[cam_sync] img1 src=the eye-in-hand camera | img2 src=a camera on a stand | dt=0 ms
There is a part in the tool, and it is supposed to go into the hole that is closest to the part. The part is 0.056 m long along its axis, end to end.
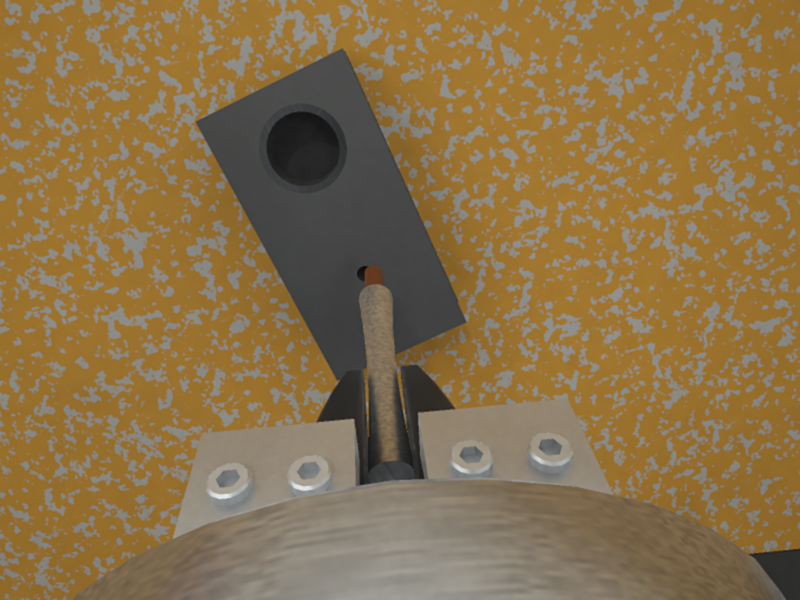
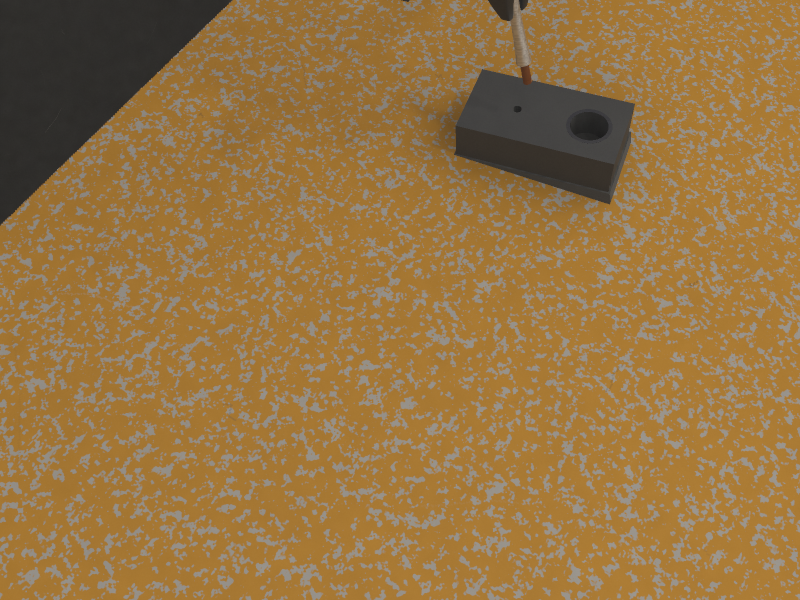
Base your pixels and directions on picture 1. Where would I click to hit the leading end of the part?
(373, 272)
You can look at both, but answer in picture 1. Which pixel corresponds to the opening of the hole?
(365, 273)
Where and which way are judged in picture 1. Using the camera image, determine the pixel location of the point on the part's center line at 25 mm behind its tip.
(379, 341)
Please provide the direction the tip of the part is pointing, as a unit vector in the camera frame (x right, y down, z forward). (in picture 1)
[-0.07, -0.54, 0.84]
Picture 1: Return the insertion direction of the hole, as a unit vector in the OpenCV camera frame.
[-0.06, -0.30, 0.95]
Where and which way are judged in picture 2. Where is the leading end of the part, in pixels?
(527, 82)
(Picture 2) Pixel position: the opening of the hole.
(517, 109)
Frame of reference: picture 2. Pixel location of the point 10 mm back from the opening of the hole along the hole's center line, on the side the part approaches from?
(518, 93)
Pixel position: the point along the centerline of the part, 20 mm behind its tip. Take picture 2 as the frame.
(520, 43)
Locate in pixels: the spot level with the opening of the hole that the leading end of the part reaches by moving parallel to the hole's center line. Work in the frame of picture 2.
(524, 117)
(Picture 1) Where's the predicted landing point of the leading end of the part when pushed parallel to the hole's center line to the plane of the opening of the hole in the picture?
(370, 250)
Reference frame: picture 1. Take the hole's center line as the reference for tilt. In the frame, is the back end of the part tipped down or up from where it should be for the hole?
down
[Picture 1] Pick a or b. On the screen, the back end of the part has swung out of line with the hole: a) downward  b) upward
a
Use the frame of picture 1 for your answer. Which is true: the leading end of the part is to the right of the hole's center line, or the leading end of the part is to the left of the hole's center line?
Right
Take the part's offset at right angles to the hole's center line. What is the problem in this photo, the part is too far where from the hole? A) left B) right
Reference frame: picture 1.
B
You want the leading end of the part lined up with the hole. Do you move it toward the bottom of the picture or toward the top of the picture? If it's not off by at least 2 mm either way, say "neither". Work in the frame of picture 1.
Down
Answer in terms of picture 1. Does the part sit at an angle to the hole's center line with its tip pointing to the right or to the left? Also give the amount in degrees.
Left, 1 deg
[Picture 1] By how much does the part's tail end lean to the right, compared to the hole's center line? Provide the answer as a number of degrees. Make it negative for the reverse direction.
1
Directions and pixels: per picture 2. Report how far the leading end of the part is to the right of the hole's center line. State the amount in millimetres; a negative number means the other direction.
3.8
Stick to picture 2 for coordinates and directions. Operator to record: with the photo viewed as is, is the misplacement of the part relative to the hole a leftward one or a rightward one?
Rightward
